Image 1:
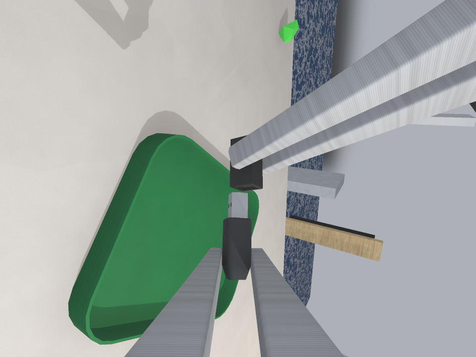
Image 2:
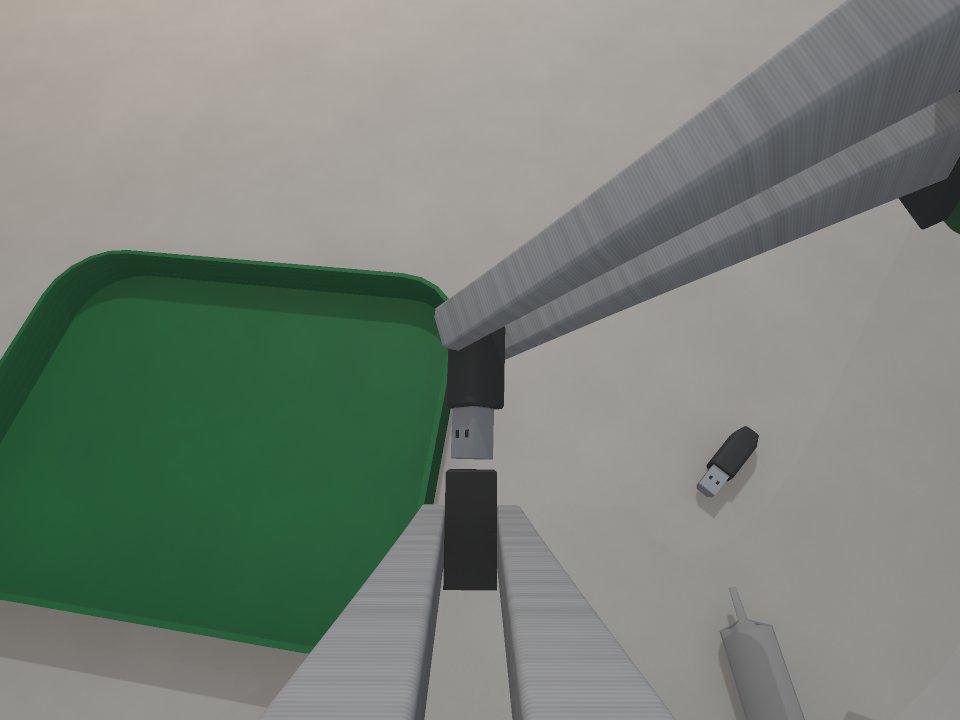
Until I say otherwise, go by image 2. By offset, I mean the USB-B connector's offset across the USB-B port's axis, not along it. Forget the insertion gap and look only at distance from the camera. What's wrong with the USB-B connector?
Too far from the camera.
